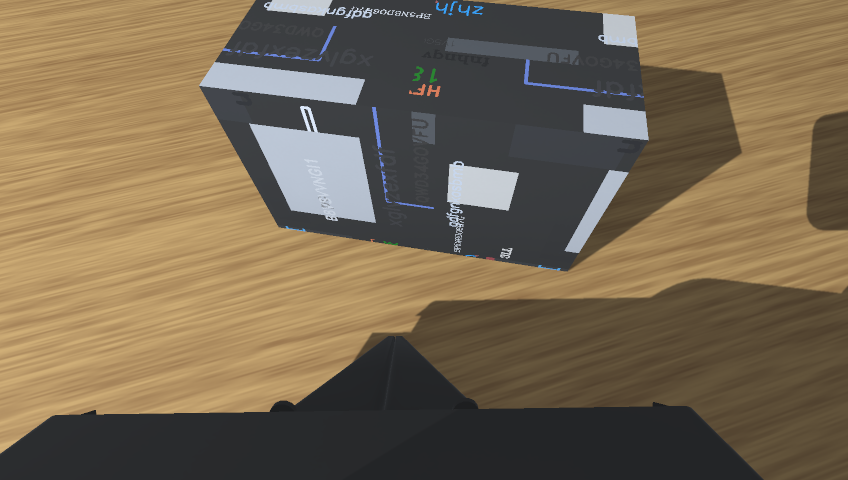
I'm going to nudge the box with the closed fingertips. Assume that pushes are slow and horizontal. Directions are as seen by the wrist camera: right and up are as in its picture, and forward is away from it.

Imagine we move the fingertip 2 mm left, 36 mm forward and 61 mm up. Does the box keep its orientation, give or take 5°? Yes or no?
No

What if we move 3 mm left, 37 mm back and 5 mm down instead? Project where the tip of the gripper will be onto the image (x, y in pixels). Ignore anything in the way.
(373, 399)
